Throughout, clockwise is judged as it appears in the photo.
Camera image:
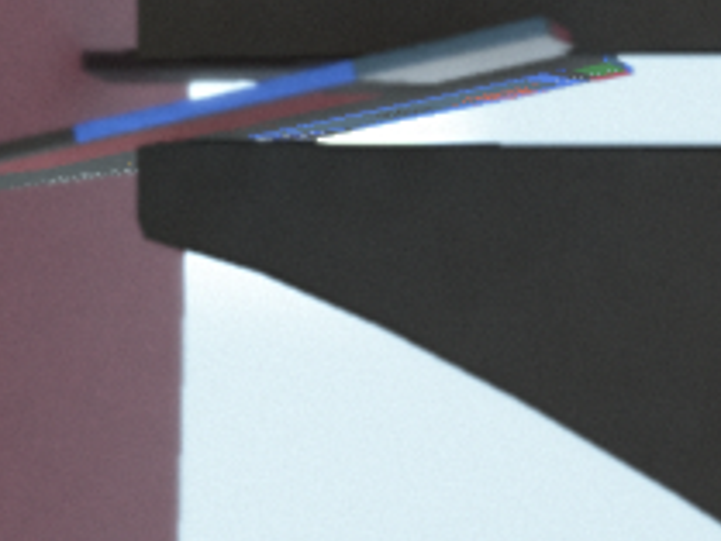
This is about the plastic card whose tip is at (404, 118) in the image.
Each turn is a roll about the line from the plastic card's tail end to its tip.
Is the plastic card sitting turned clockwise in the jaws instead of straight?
No
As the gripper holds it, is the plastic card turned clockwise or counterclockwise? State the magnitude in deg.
12° counterclockwise
